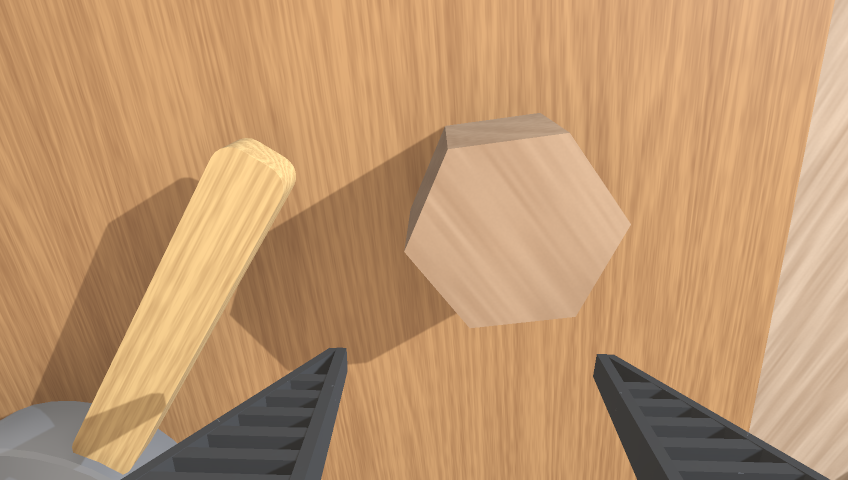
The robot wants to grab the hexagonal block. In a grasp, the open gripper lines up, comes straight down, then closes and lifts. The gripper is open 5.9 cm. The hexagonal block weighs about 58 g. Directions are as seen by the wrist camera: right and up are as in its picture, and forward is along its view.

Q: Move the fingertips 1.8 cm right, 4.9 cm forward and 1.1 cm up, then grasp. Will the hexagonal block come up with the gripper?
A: No

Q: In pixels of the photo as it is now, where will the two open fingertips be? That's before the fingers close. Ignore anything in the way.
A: (422, 291) and (597, 294)

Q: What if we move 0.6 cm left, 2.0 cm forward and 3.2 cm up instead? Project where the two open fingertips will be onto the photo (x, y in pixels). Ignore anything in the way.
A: (338, 226) and (549, 231)

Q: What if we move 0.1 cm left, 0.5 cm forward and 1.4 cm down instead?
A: (346, 412) and (584, 418)

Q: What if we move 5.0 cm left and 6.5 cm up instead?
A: (140, 86) and (386, 90)

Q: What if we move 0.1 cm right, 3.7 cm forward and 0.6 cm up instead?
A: (368, 312) and (558, 317)

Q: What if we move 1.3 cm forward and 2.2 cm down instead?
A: (353, 429) and (577, 435)

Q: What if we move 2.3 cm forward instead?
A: (359, 340) and (567, 345)
